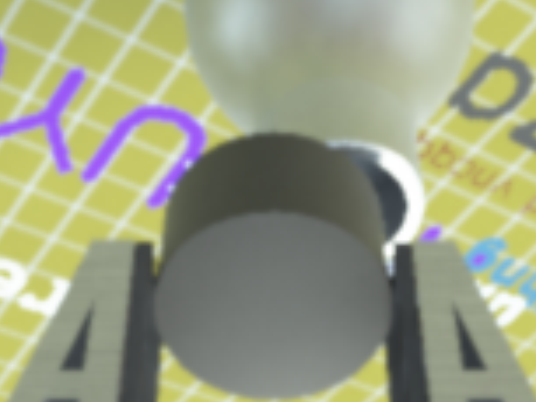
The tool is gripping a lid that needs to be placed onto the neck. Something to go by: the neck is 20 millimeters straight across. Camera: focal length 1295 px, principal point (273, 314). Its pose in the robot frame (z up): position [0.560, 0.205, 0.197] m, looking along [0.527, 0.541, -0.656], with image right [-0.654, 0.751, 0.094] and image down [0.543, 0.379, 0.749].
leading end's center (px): (272, 225)
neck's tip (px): (340, 210)
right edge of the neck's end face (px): (421, 207)
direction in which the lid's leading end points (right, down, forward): [0.00, -0.61, 0.79]
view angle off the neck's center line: 40°
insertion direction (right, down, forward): [0.00, -0.70, 0.72]
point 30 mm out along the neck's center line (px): (352, 397)
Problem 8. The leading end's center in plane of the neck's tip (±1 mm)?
no
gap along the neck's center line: 4.9 mm
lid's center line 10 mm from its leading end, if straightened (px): (273, 284)
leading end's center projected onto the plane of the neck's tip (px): (272, 199)
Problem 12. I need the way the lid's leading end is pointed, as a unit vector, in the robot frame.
[0.08, 0.19, -0.98]
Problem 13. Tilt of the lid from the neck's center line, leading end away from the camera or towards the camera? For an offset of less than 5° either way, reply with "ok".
away
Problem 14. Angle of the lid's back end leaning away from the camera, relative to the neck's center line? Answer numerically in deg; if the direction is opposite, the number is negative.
-6
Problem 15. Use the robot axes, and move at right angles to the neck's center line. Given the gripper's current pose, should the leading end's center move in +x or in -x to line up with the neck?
-x
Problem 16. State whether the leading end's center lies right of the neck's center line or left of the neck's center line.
left
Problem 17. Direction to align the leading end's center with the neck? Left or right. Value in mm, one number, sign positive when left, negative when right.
-8.0
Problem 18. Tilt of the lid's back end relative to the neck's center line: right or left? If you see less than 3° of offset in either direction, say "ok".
ok
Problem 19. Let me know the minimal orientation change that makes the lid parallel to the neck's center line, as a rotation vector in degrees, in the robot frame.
[-4, 5, 1]
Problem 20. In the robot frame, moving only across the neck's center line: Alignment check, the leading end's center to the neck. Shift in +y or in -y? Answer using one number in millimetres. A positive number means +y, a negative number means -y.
7.2
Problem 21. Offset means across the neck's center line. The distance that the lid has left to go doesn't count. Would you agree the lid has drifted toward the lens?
Yes
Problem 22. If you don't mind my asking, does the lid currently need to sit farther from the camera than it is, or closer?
farther
